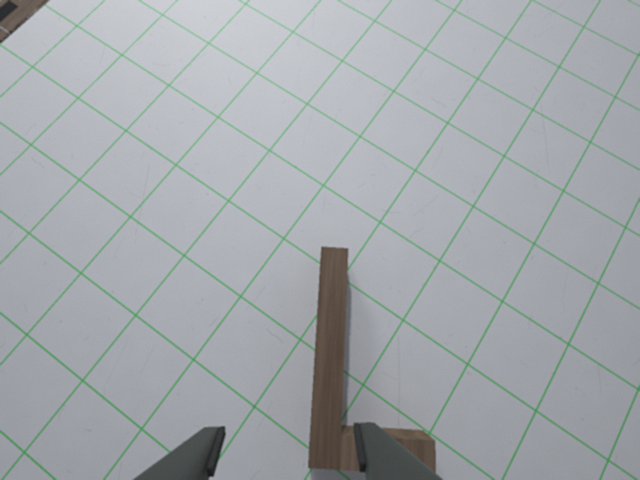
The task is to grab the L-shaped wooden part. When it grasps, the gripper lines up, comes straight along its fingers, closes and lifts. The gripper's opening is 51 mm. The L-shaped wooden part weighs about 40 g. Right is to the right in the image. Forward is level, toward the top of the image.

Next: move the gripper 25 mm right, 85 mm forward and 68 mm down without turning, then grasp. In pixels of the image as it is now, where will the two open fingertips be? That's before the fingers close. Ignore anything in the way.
(298, 257) and (377, 256)

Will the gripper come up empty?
No.

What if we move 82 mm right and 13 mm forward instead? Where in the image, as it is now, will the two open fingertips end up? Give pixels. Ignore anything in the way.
(427, 394) and (549, 391)

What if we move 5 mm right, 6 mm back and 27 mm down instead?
(248, 430) and (357, 427)

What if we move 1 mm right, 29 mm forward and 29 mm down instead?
(244, 350) and (347, 348)

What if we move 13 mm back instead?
(223, 465) and (354, 461)

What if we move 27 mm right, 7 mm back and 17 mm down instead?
(294, 438) and (409, 435)

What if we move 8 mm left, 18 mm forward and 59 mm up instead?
(144, 408) and (343, 403)

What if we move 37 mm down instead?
(243, 411) and (345, 408)
